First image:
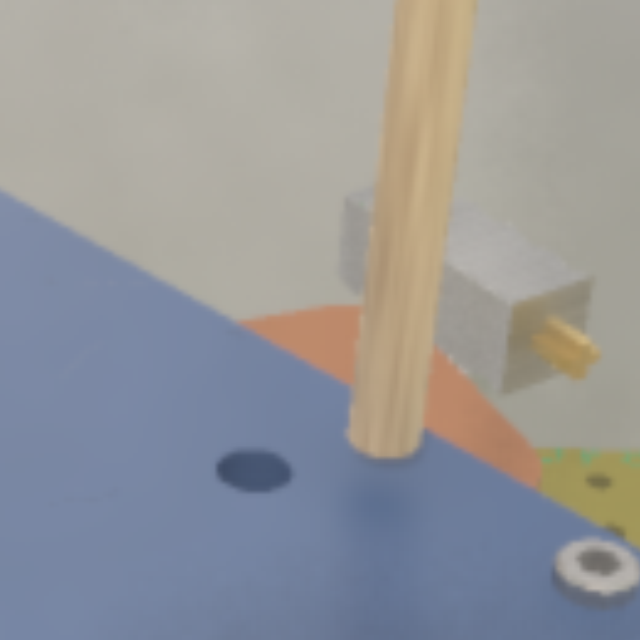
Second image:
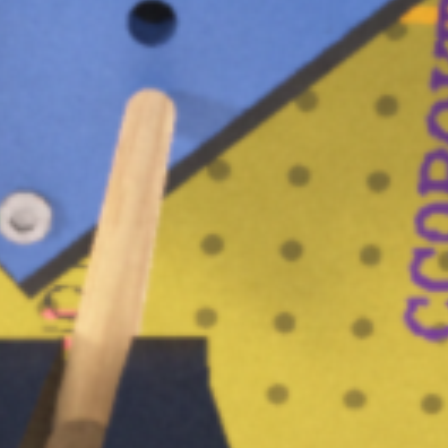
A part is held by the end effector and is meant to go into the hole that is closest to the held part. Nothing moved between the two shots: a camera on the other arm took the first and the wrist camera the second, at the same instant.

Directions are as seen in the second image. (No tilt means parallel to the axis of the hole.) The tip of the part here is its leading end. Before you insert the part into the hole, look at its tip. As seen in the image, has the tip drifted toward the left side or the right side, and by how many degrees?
The right side, 2 degrees
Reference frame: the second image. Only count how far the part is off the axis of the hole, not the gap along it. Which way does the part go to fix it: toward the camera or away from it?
Toward the camera, 8.3 mm.
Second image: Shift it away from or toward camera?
Toward
